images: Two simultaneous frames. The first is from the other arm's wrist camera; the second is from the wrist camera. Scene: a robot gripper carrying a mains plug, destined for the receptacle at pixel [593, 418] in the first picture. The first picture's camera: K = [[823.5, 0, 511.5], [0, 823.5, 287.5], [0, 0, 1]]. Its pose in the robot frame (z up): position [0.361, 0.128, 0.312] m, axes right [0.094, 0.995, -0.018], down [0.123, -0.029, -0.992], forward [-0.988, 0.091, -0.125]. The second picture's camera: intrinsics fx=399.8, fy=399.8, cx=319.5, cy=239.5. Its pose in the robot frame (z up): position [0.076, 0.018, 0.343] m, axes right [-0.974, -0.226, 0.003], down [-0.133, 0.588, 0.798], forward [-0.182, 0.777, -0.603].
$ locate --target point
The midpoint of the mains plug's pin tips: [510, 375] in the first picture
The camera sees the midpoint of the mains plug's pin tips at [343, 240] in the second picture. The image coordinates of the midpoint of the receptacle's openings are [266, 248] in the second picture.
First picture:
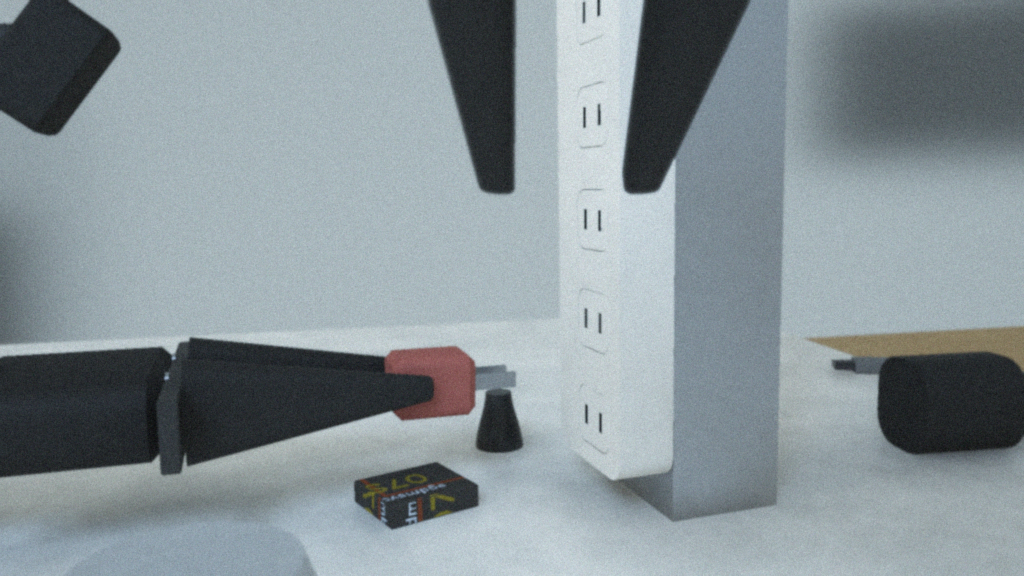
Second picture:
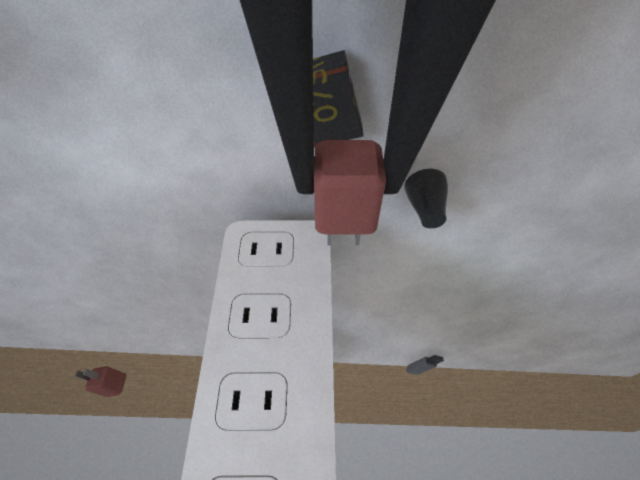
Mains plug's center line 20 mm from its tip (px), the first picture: [463, 379]
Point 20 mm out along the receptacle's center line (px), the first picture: [543, 424]
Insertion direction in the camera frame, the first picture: [0.95, -0.06, 0.31]
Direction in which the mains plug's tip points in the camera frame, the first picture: [0.95, -0.04, 0.31]
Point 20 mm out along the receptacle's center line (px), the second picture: [261, 223]
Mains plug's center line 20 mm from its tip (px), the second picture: [345, 212]
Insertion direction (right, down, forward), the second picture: [0.00, 0.60, 0.80]
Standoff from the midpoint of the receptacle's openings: 20.0 mm
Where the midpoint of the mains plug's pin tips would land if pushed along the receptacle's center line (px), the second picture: [341, 264]
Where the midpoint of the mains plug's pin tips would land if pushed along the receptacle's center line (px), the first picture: [556, 371]
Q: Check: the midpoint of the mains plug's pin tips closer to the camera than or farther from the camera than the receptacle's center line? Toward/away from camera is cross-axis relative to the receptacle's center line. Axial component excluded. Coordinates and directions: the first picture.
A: Farther
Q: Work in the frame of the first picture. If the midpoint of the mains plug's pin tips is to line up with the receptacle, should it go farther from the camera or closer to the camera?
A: Closer
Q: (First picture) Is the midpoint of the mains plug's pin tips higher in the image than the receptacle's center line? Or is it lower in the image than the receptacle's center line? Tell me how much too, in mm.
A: 19.9 mm higher
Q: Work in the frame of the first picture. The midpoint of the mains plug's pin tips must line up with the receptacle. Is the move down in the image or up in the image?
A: Down
